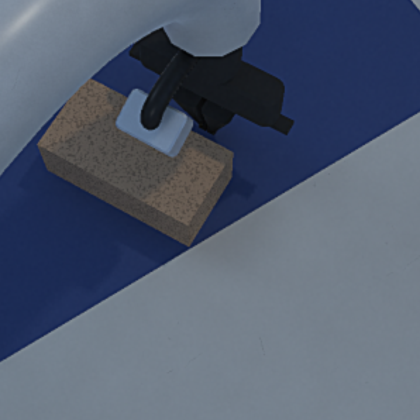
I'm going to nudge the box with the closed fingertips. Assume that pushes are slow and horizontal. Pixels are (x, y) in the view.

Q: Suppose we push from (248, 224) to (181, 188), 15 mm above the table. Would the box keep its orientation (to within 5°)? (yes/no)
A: yes
